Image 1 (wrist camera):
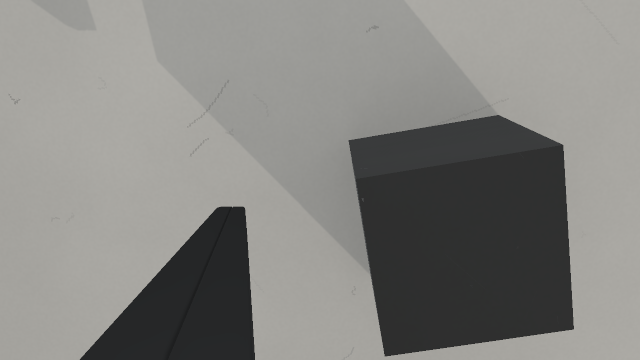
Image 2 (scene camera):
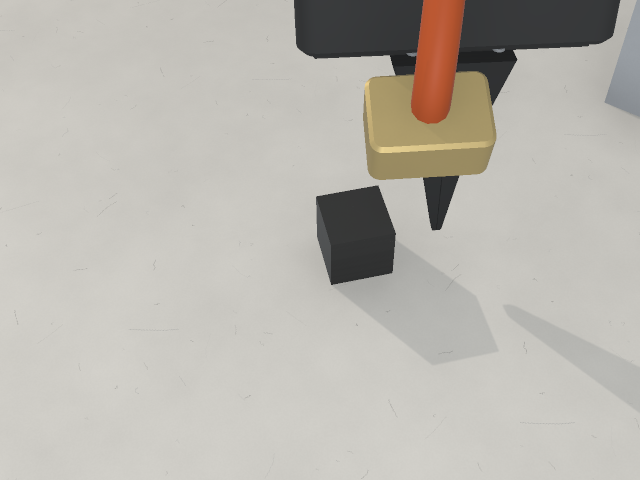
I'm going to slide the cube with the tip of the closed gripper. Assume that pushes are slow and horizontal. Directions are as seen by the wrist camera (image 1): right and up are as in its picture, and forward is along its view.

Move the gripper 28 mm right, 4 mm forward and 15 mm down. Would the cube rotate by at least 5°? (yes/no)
yes

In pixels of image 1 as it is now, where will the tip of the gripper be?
[394, 299]

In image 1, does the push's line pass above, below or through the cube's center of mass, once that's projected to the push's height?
Below it

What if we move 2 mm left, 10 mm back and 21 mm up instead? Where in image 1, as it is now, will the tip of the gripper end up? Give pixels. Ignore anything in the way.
[206, 84]
